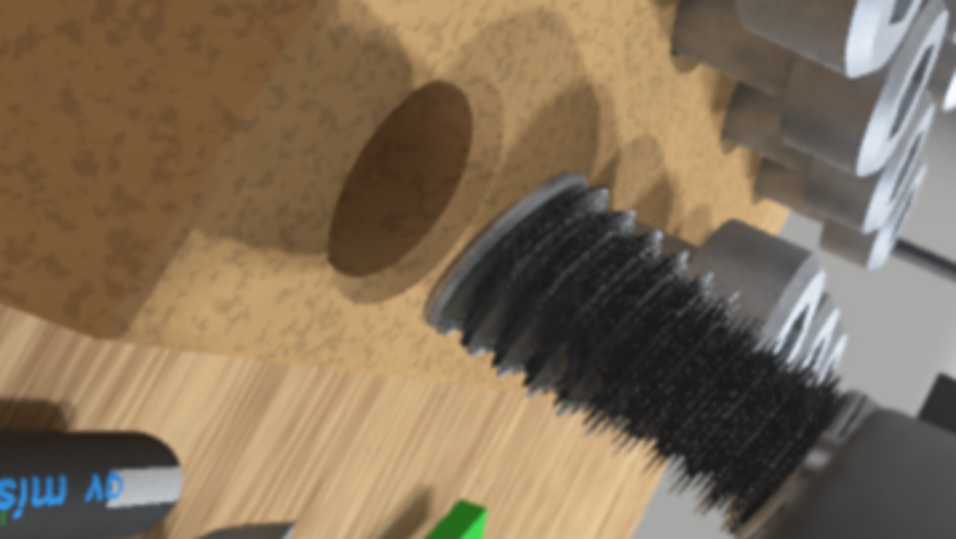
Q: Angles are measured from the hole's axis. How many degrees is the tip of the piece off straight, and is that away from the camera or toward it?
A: 8°, toward the camera

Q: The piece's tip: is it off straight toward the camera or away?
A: Toward, by 8°.

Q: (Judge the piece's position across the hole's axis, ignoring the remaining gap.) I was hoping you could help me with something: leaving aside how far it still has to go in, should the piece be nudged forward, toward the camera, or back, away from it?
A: back

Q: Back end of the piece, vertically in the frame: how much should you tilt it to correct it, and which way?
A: 15°, up

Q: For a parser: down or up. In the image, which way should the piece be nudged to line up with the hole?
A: up

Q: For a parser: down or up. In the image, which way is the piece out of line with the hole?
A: down

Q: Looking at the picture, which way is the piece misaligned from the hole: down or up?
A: Down
